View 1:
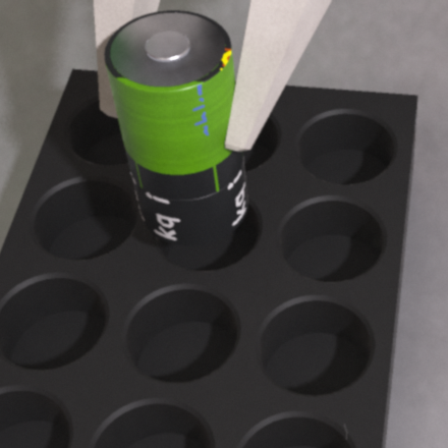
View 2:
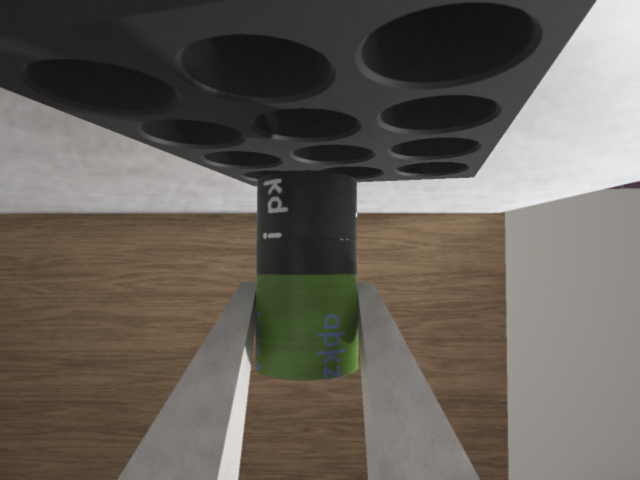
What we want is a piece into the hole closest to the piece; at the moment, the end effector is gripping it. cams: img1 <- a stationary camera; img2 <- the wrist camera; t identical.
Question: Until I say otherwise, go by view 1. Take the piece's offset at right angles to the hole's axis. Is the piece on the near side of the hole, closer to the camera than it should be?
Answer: Yes

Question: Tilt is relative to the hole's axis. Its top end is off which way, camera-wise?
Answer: Away from the camera.

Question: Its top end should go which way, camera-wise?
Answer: Toward the camera.

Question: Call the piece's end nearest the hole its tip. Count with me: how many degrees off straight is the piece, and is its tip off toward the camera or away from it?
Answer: 2.0 degrees, toward the camera.

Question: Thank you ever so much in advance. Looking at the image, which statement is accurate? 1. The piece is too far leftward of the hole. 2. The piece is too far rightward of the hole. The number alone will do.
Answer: 1
